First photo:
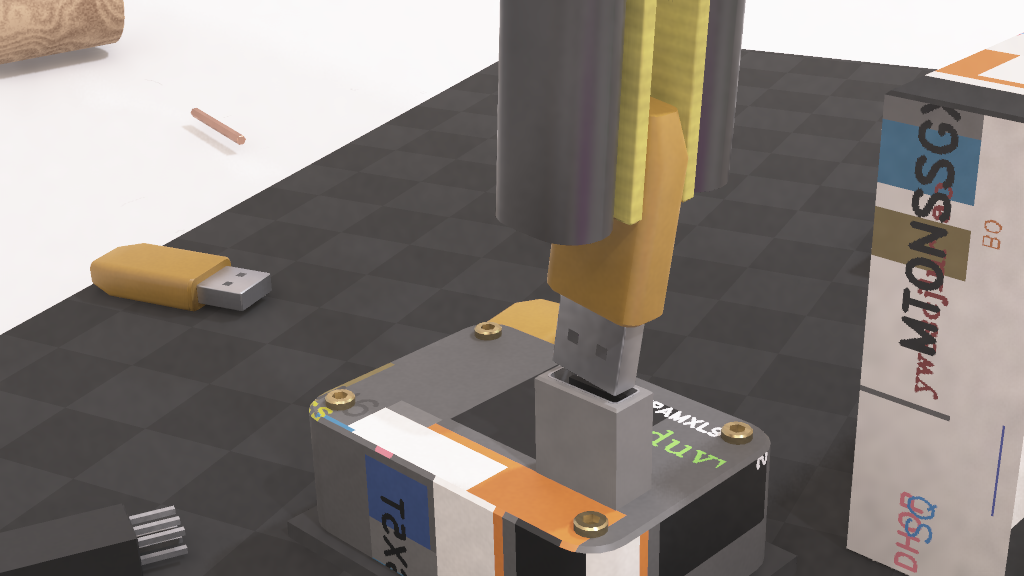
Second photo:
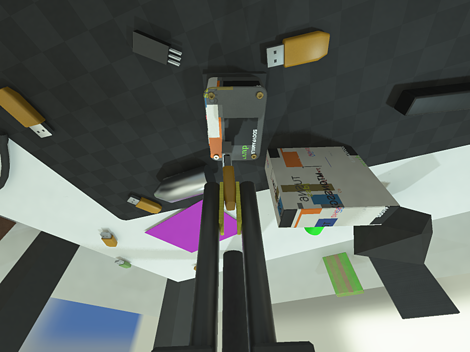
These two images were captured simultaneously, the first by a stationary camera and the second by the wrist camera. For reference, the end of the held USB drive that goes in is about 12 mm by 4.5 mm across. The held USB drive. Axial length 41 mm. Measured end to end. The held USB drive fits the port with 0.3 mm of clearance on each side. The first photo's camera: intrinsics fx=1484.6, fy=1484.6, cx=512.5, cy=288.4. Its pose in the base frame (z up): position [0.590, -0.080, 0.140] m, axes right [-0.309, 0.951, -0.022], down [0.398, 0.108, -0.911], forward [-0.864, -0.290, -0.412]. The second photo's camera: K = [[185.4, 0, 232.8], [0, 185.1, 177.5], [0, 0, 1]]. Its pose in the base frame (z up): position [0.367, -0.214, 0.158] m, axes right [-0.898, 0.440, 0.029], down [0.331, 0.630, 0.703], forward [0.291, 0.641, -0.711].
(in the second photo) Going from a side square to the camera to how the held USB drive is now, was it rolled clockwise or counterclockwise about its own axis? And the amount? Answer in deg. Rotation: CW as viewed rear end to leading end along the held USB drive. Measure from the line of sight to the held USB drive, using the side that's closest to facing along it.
clockwise, 2°
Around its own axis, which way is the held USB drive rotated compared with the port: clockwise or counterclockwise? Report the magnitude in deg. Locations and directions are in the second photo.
0°
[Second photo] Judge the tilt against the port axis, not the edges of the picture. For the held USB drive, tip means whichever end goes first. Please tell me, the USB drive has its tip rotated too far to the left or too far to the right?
Too far to the left.
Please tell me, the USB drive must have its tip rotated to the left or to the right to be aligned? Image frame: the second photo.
To the right.
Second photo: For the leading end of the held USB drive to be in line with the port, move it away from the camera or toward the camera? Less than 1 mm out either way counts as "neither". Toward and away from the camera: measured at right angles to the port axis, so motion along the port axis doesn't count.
neither
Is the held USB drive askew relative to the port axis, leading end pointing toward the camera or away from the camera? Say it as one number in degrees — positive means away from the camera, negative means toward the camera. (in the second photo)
-7
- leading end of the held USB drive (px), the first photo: (592, 374)
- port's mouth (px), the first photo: (593, 383)
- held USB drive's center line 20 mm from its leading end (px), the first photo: (611, 248)
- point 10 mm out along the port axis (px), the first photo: (593, 319)
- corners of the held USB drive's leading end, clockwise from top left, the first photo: (551, 361), (572, 352), (635, 387), (614, 397)
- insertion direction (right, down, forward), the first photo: [0.02, 0.91, 0.41]
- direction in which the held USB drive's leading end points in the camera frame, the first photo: [-0.10, 0.88, 0.46]
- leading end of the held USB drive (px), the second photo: (227, 161)
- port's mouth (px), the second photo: (226, 160)
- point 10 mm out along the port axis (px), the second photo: (226, 169)
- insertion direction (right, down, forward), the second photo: [-0.03, -0.70, 0.71]
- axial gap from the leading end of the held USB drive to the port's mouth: 1.0 mm
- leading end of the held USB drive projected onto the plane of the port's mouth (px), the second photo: (227, 160)
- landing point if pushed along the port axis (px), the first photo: (592, 380)
